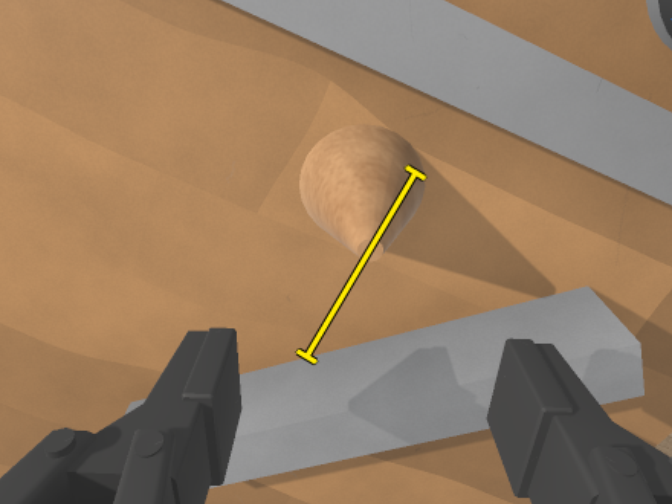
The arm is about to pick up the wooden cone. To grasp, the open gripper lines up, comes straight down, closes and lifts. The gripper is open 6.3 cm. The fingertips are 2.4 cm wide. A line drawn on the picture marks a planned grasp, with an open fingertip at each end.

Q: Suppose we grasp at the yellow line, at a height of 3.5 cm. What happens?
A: It's held firmly, and lifts cleanly.
